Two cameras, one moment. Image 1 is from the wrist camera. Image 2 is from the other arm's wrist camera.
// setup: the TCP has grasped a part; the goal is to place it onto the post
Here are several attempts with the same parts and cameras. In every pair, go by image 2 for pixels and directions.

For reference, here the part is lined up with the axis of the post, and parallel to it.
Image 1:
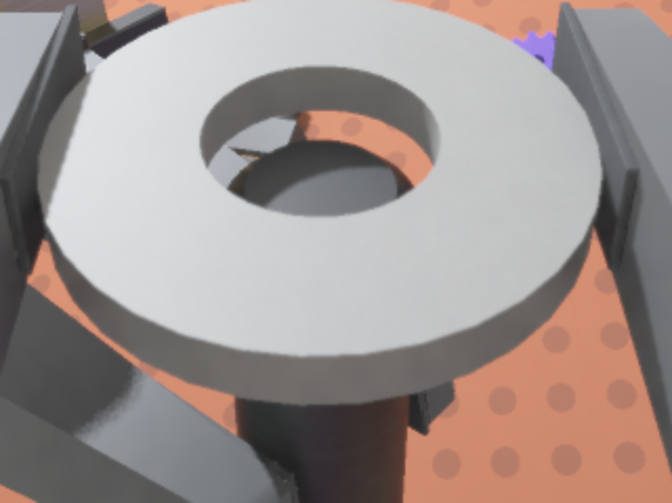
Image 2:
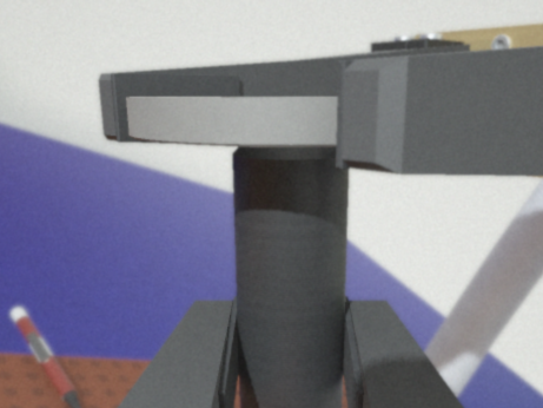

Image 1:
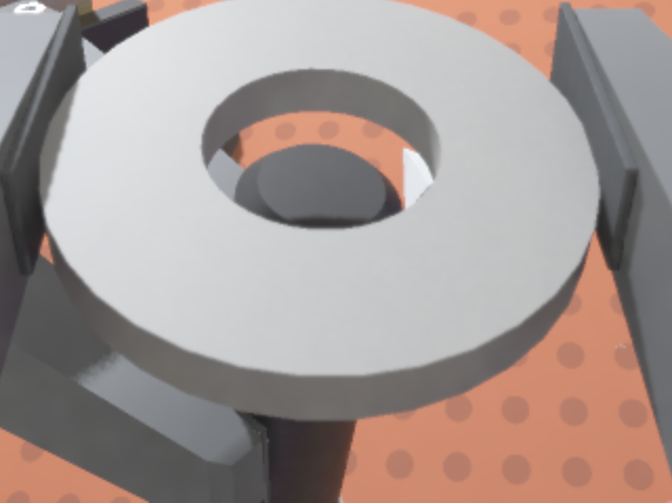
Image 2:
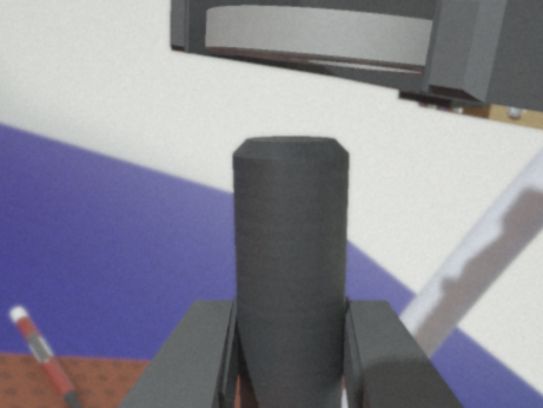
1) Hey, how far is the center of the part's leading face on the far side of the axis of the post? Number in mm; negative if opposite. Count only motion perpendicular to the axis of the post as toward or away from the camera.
+7.3
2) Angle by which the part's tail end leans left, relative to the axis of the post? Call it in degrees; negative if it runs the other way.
-6
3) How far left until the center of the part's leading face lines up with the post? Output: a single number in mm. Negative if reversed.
+9.0
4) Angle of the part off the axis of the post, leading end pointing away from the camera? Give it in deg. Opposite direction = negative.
+1
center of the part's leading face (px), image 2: (356, 66)
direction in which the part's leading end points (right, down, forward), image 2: [-0.10, 0.94, 0.34]
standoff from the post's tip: 9.7 mm

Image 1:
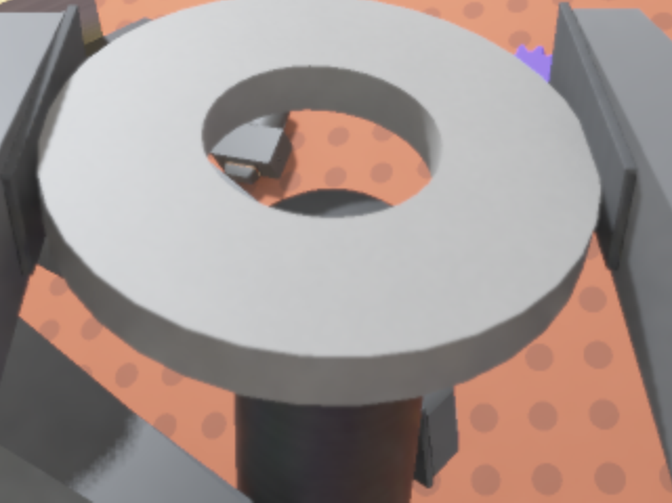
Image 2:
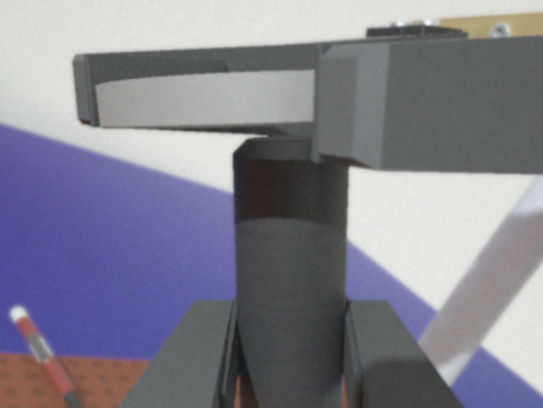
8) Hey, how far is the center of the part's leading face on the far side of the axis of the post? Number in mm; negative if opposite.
-4.0
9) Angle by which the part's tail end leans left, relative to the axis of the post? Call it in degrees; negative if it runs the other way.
+2
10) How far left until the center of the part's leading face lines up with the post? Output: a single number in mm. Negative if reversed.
-2.3
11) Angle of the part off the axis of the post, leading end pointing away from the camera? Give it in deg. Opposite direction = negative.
-2
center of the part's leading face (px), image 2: (273, 123)
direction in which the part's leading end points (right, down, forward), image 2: [0.03, 0.96, 0.28]
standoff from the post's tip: 2.3 mm
